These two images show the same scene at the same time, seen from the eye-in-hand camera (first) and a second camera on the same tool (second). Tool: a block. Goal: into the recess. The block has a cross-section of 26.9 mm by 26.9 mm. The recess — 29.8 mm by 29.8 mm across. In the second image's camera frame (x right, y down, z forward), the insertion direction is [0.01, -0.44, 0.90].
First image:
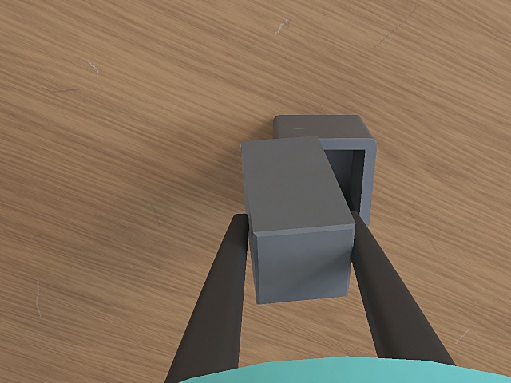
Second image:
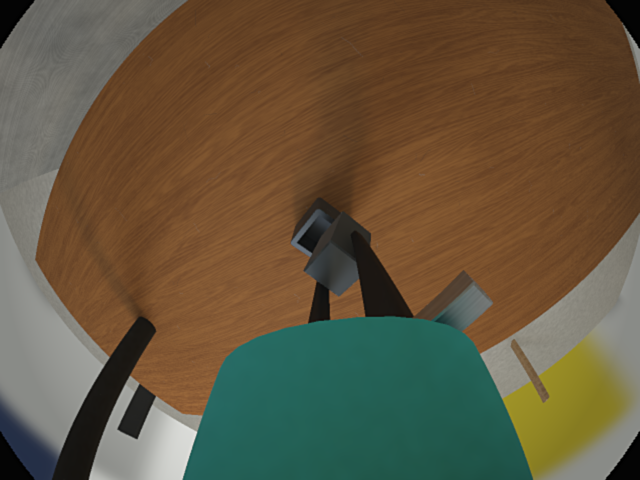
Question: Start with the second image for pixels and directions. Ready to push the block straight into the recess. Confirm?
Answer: No. Swing the block's tail end 12° to the right, pivoting on its leading end. Shift the block 18 mm to the left and 6 mm away from the viewer. Then slide it straight in.
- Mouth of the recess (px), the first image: (323, 186)
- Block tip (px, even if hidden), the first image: (279, 170)
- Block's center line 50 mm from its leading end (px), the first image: (302, 263)
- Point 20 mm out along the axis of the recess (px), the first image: (329, 209)
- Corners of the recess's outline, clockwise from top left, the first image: (284, 149), (365, 149), (359, 220), (283, 220)
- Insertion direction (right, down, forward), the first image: [0.03, -0.41, 0.91]
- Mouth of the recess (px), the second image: (322, 239)
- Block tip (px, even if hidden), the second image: (345, 234)
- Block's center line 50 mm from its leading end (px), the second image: (335, 269)
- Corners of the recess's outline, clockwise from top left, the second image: (319, 215), (348, 237), (325, 262), (296, 242)
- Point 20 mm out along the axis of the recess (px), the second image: (322, 252)
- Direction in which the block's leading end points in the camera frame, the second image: [0.22, -0.42, 0.88]
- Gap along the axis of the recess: 6 mm
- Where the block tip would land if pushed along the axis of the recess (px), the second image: (345, 230)
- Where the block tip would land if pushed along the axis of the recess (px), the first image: (278, 163)
